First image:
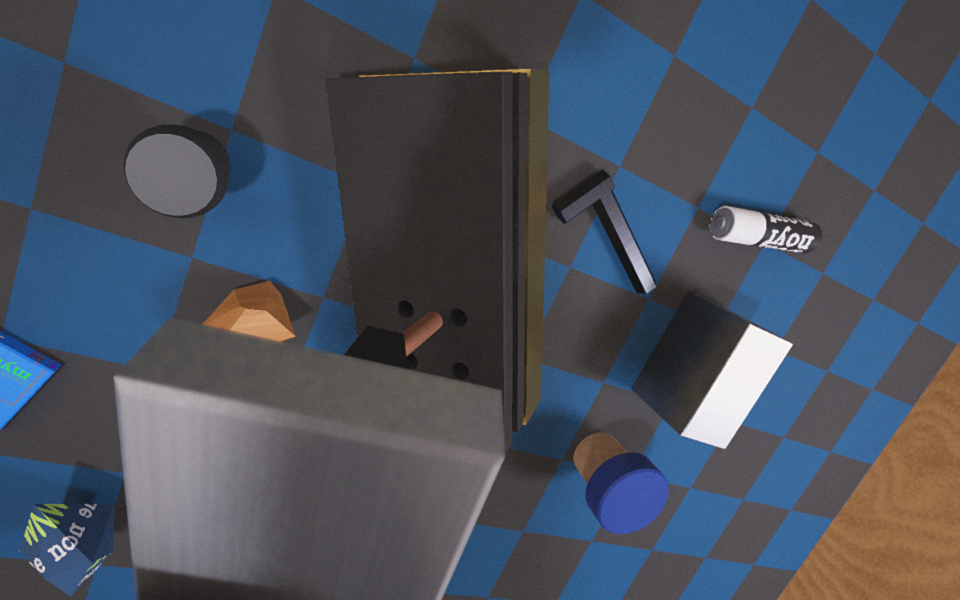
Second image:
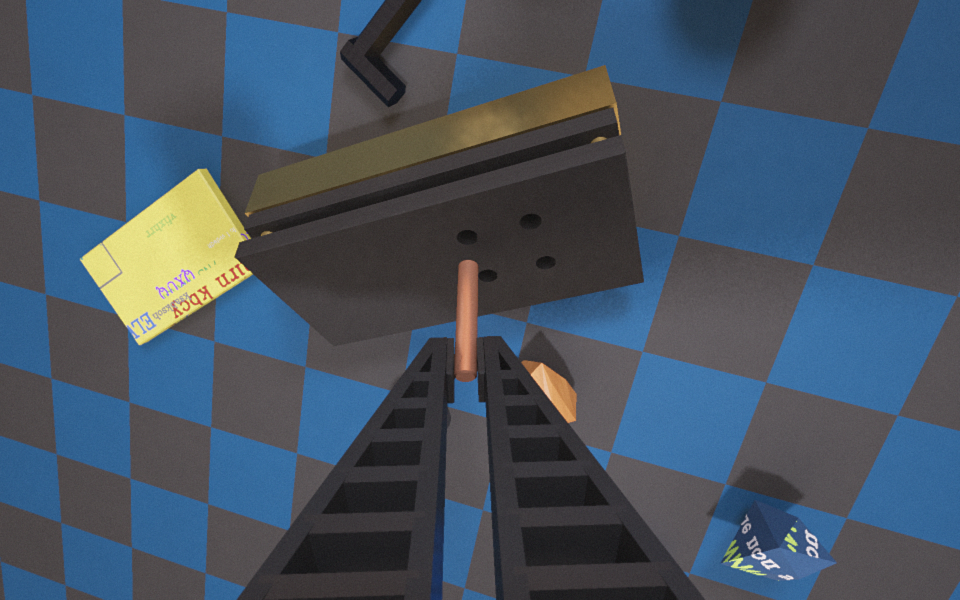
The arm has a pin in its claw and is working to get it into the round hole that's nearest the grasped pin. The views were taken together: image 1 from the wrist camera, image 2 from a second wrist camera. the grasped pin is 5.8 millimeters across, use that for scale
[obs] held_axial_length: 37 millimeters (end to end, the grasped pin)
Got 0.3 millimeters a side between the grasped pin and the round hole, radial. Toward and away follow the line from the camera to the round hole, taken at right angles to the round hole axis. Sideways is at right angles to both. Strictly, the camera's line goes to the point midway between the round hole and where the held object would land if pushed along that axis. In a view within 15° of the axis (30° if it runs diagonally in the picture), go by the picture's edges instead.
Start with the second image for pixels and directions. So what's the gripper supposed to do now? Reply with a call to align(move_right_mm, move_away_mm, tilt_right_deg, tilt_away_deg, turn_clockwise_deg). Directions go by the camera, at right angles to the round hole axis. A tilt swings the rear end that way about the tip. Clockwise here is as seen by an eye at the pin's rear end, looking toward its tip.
align(-0.3, -4.8, 1, 1, 0)
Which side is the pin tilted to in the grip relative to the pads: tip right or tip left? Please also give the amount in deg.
Right, 2.2°
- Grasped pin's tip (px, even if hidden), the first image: (434,319)
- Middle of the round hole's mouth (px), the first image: (457,317)
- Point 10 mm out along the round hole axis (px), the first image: (443,330)
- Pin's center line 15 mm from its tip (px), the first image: (410,339)
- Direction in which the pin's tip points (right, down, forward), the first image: [0.38, -0.34, 0.86]
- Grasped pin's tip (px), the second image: (468,265)
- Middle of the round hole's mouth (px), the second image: (467,237)
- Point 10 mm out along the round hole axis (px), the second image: (467,263)
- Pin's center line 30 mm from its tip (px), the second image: (465,353)
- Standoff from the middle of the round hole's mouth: 6.5 mm
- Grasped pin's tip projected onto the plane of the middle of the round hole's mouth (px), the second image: (468,248)
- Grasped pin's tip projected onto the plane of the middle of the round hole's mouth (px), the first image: (444,311)
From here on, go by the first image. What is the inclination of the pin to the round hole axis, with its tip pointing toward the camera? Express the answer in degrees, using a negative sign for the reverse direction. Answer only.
-1.4
